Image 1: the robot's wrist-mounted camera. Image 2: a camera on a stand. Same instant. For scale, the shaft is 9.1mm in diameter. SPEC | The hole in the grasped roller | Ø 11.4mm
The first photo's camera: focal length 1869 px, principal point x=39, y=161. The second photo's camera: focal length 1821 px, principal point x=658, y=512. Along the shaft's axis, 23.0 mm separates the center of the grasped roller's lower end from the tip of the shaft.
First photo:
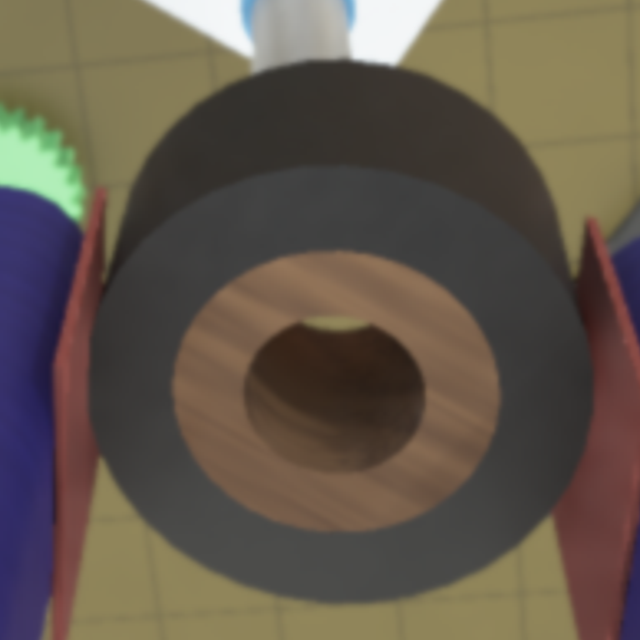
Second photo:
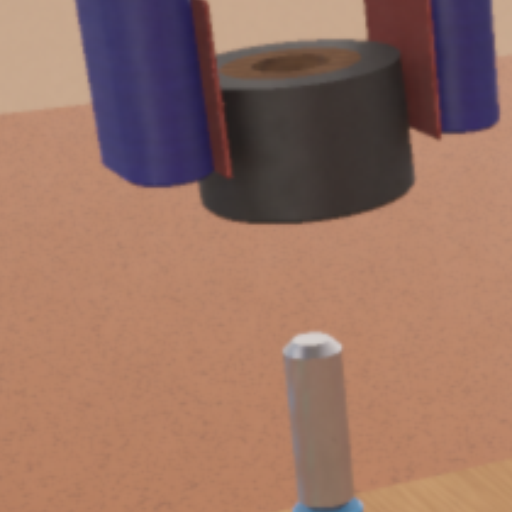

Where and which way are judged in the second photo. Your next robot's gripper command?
Tilt the grasped roller's rear end 3 degrees right, pivoting on its leading end. Shift the grasped roller 1.9 mm left. Then push it straight on.
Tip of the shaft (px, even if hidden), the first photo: x=307, y=122
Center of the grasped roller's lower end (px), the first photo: x=336, y=260
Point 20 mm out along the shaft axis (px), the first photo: x=316, y=223
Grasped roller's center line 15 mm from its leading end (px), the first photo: x=334, y=361
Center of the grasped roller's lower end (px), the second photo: x=310, y=194
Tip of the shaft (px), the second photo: x=311, y=339
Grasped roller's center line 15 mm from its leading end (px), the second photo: x=295, y=94
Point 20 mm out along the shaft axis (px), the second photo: x=299, y=213
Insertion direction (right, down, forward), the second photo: [0.01, 0.91, 0.41]
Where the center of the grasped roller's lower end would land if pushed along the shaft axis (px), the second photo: x=323, y=339
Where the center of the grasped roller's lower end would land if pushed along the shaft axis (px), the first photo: x=323, y=138
